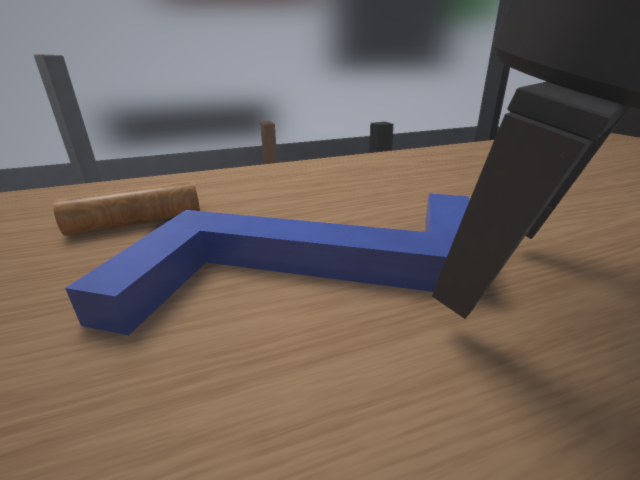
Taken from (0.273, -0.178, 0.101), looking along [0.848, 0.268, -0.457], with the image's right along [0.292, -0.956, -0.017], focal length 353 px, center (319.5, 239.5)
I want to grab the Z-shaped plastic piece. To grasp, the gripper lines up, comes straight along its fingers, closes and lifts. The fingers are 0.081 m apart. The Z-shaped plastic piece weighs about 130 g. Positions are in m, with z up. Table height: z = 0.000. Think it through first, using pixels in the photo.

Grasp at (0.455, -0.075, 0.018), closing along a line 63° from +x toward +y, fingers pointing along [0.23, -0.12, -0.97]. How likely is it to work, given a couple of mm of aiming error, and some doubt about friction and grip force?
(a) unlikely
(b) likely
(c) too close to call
Open fingertips: (215, 195) and (293, 228)
Their height above the table: 0.018 m
Way in: a finger hits the Z-shaped plastic piece at (285, 231).
Answer: a
